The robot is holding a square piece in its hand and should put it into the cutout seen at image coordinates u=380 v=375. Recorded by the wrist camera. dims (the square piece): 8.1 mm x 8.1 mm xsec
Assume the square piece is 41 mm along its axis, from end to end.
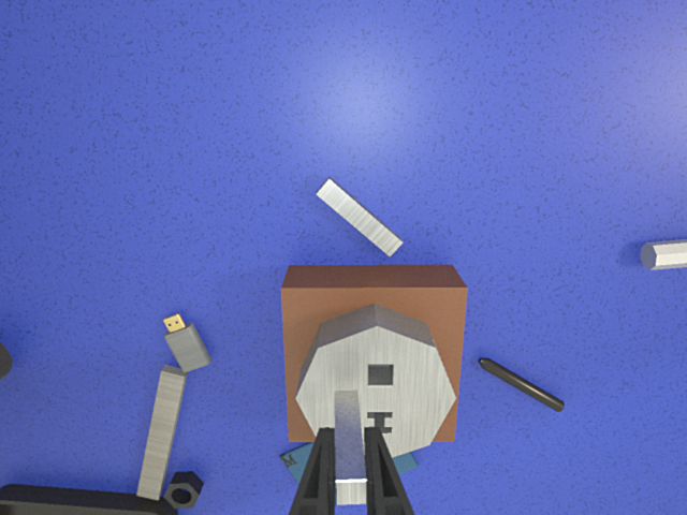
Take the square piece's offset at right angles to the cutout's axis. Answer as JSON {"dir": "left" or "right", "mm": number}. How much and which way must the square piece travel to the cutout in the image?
{"dir": "right", "mm": 12.8}
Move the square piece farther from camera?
No
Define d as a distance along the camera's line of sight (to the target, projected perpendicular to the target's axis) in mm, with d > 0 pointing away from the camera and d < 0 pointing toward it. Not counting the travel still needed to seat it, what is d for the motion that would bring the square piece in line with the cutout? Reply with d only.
-2.8
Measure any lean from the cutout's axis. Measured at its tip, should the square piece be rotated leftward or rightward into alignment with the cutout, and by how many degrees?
Rightward, 2°
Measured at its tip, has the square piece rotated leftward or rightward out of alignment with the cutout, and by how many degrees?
Leftward, 2°
